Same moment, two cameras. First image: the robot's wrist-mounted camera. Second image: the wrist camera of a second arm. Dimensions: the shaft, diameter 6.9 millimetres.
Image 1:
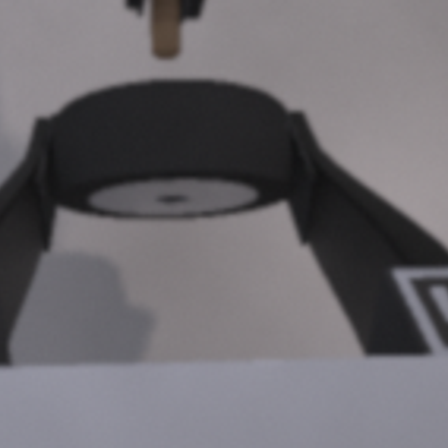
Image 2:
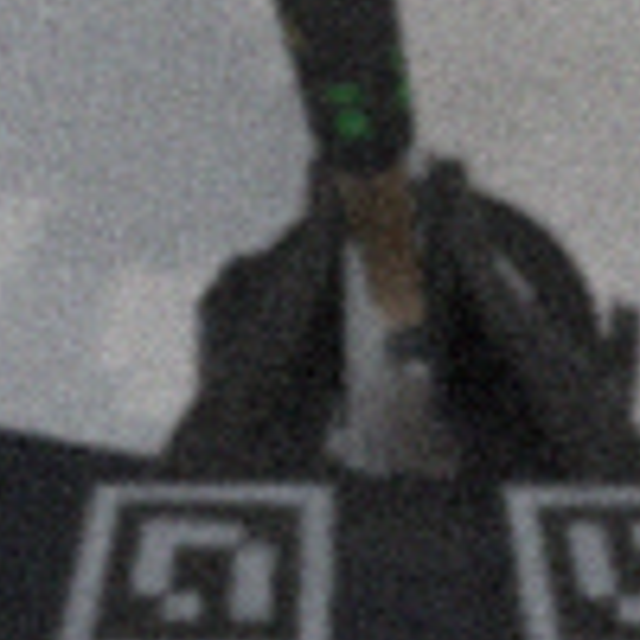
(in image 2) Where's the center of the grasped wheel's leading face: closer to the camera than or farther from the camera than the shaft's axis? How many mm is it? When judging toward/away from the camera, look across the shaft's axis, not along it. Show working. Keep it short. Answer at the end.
Image 2: leading end at [410, 345], shaft at [399, 301]
Image 1: leading end at [169, 119], shaft at [166, 55]
Let g be the gap along the axis, d the offset away from image 2's camera, and s the offset to the right in image 2
s ≈ 0.1 mm
In image 2 it looks 6.0 mm out along the axis: 0.39 g - 0.92 d = 6.0
In image 1 it looks 13.9 mm out along the axis: 0.92 g + 0.37 d + 0.16 s = 13.9
Solving: g = 15.1 mm, d = -0.1 mm
Final answer: Closer, 0.1 mm

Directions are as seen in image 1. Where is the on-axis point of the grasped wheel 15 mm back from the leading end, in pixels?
[172, 187]

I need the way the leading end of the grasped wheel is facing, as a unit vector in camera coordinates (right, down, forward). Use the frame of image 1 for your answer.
[-0.03, -0.96, 0.27]

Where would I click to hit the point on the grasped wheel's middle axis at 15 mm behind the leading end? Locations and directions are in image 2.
[418, 382]

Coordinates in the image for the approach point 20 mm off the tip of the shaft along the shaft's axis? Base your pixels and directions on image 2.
[411, 357]

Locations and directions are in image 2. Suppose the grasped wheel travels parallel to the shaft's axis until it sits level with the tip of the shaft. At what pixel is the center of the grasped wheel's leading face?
[401, 301]

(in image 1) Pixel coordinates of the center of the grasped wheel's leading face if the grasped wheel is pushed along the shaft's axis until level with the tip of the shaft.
[167, 55]
